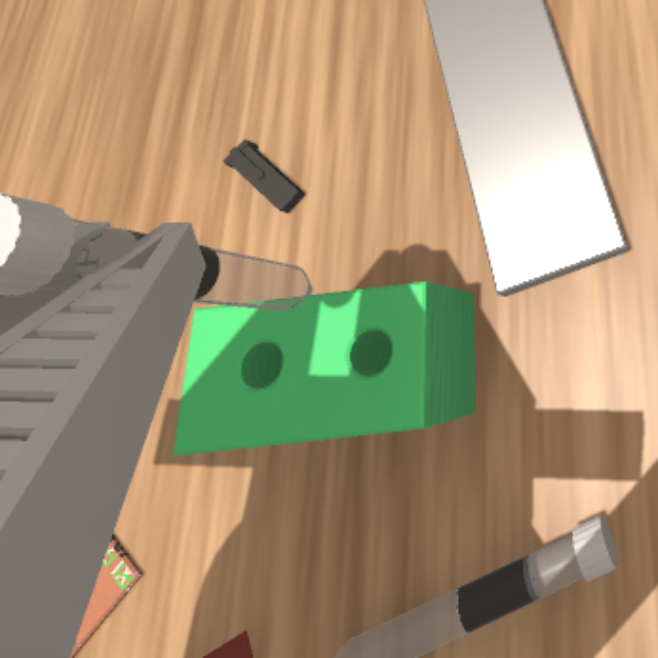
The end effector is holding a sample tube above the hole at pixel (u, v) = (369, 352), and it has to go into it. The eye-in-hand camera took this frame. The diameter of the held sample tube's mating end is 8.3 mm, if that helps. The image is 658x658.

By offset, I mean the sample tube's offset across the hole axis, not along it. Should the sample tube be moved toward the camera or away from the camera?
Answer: toward the camera
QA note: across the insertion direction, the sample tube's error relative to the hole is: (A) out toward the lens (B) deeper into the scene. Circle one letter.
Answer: B
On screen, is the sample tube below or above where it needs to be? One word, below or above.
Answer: above
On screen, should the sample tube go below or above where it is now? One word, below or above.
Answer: below
